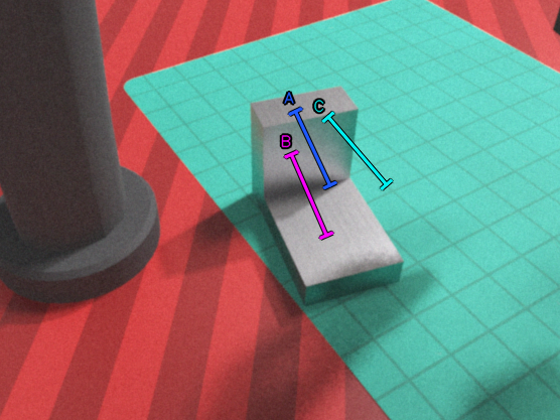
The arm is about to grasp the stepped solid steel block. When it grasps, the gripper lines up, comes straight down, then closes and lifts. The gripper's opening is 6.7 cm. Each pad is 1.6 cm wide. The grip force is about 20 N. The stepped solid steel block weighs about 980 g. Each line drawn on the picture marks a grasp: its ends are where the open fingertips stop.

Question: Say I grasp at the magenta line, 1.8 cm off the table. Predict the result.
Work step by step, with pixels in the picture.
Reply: Open fingertips: [291, 154] and [326, 235]
Way in: clear.
The fingers overlap it by 4.5 cm from their tips.
Width at the pads: 2.2 cm
Once gripped, the pads press on it head-on.
Weight: about 980 g
Center of mass: [312, 188], 1.8 cm horizontally from the middle of where it's gripped
The pads can hold that.
Answer: It's held firmly, and lifts cleanly.
